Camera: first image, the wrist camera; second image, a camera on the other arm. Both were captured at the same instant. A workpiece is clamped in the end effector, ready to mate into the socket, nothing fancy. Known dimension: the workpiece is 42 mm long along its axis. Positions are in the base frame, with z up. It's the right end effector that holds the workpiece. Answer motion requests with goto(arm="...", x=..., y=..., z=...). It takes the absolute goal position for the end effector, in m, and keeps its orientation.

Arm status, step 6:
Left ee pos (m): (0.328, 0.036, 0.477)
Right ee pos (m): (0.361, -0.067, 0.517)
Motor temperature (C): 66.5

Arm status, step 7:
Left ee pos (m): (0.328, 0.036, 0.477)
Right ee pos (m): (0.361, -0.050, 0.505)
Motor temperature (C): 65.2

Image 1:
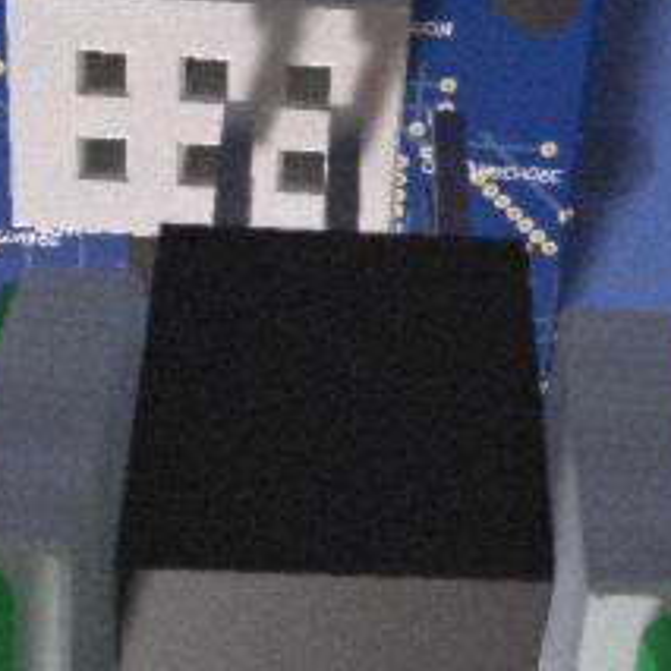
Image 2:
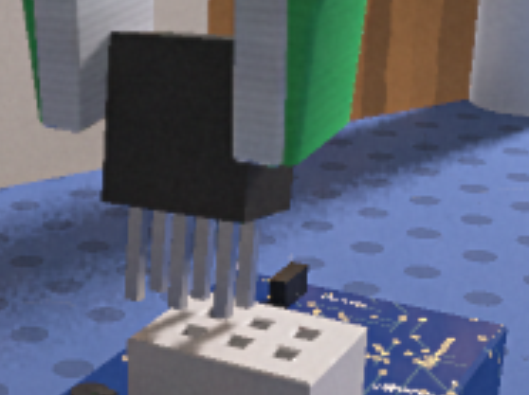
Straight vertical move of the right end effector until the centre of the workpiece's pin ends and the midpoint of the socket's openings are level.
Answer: goto(arm="right", x=0.361, y=-0.050, z=0.503)
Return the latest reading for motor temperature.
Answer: 65.2 C
